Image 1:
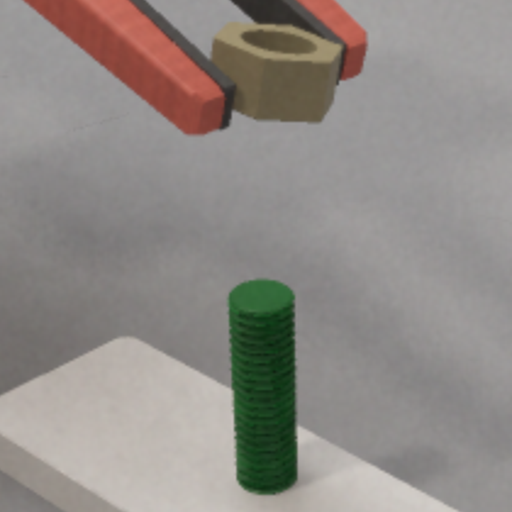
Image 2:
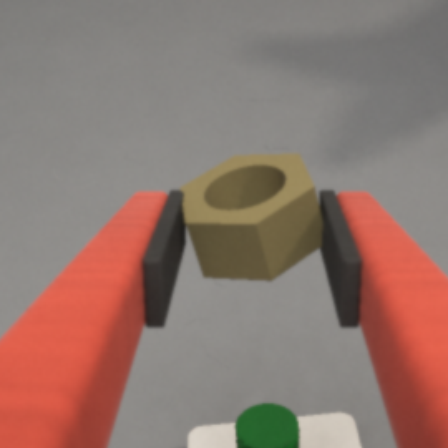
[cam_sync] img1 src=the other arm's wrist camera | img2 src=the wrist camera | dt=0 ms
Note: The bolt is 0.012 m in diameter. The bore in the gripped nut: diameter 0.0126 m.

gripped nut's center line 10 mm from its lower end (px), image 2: (244, 187)
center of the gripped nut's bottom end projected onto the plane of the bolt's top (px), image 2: (266, 409)
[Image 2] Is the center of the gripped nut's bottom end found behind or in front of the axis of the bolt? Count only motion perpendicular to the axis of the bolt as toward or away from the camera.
behind
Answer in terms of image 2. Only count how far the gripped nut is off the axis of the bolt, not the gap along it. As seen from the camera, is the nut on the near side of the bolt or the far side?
far
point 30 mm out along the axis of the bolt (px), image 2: (262, 297)
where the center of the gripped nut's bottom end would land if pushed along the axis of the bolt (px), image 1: (275, 302)
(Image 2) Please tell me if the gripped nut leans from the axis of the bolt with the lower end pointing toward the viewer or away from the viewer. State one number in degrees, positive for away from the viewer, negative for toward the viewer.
-2
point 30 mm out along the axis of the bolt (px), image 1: (255, 139)
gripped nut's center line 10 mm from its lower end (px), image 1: (278, 43)
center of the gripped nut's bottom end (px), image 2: (260, 242)
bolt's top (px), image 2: (267, 424)
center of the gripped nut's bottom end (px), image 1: (269, 101)
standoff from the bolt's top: 38 mm
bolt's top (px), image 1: (261, 294)
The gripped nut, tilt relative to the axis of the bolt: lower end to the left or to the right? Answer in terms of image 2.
right
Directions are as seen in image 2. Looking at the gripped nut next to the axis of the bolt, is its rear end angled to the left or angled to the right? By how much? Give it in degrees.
11° left
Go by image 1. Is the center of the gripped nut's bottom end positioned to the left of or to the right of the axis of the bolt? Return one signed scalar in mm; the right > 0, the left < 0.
2
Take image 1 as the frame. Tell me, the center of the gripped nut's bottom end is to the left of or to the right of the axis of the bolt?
right
